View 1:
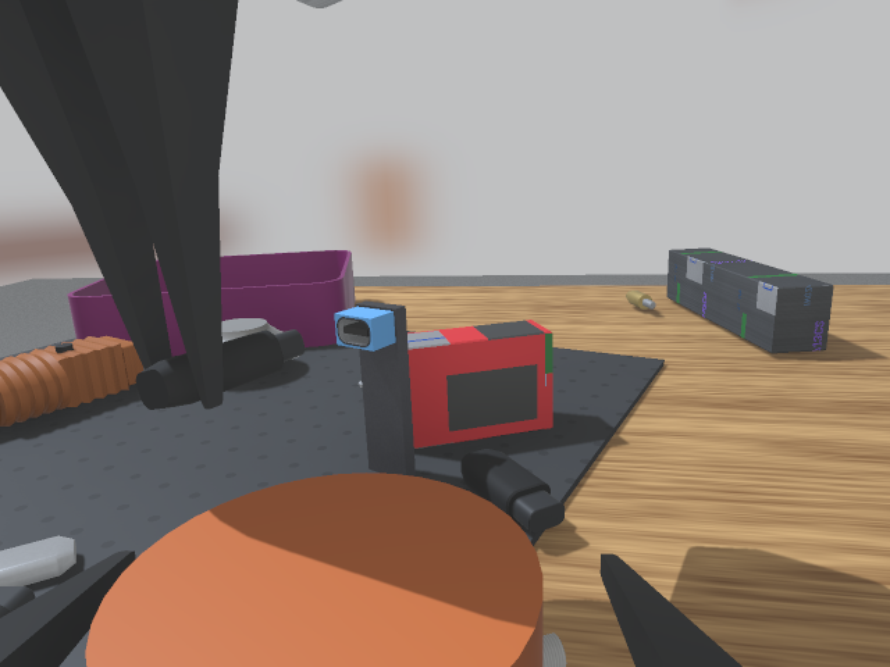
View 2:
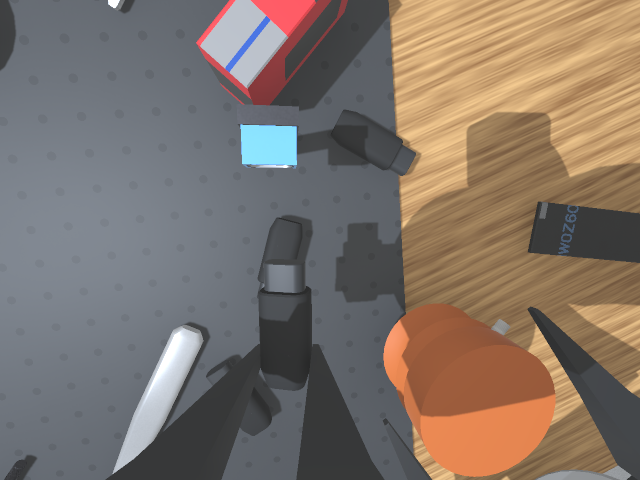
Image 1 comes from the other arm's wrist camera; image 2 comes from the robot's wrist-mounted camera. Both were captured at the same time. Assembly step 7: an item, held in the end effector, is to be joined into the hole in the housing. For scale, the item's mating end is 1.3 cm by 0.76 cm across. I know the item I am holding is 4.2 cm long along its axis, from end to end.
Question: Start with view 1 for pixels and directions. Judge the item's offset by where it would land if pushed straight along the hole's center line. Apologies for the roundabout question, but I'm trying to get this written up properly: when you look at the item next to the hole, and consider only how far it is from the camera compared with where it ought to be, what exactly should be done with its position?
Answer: Move it farther from the camera

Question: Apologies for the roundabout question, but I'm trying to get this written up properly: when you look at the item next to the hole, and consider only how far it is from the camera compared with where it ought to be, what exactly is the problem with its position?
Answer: It's too close to the camera

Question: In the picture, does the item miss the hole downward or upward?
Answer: It misses upward in the picture.

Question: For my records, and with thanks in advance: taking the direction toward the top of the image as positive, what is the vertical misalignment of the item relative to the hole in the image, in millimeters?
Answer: +2.7 mm

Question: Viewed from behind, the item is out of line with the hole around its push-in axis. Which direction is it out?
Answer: Counterclockwise

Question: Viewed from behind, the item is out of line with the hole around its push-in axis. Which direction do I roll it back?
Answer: Clockwise

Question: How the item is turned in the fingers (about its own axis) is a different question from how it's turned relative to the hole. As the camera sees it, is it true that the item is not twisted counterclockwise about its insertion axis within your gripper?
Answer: No

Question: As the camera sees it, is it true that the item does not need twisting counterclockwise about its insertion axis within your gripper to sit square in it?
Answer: Yes

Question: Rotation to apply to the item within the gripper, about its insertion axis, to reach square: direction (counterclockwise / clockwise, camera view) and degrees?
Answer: clockwise, 9°
